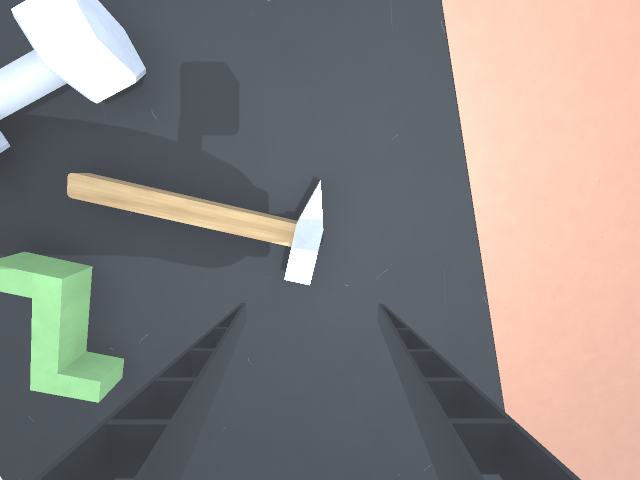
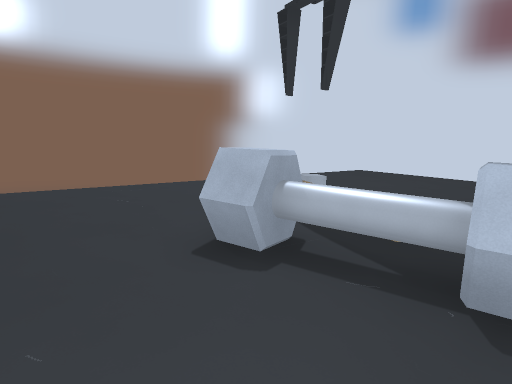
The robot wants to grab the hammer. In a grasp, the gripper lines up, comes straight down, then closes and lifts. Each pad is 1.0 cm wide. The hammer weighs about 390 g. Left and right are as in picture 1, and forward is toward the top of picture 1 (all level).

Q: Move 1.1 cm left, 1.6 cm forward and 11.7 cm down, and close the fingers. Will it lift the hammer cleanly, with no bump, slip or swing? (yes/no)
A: no
